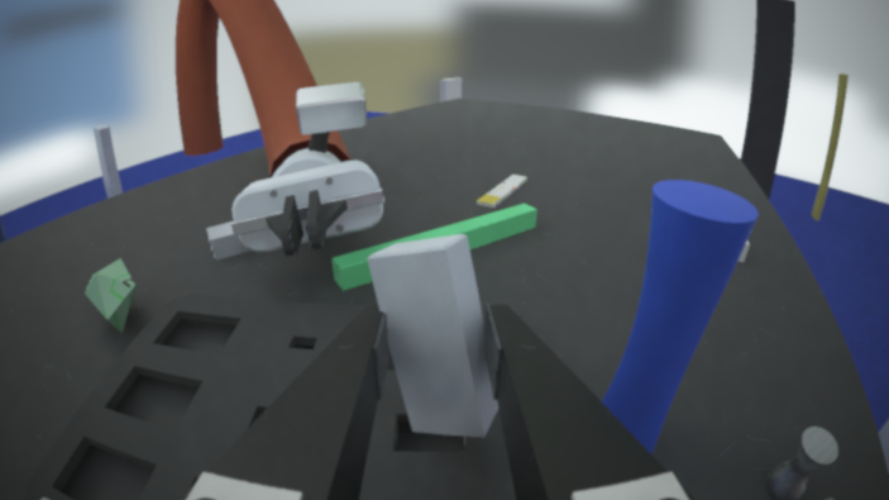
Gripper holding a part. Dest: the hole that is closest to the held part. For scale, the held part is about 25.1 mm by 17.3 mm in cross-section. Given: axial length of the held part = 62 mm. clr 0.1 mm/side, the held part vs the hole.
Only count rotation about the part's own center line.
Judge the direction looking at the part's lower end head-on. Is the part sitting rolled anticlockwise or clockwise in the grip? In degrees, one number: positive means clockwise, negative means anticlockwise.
-23
